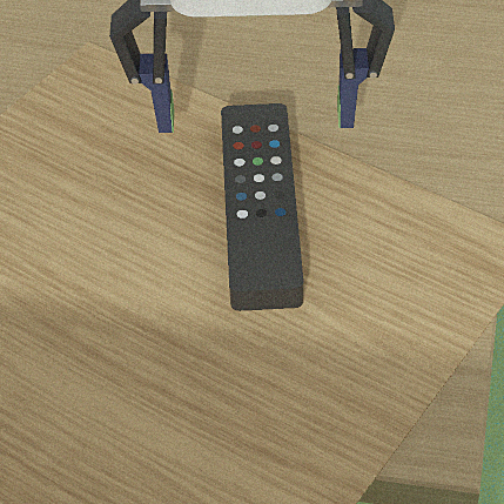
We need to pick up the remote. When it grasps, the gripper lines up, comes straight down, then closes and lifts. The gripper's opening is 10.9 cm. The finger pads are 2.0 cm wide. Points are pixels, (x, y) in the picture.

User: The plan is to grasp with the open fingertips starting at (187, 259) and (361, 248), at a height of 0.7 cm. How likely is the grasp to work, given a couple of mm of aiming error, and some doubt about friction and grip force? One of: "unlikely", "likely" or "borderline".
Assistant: likely
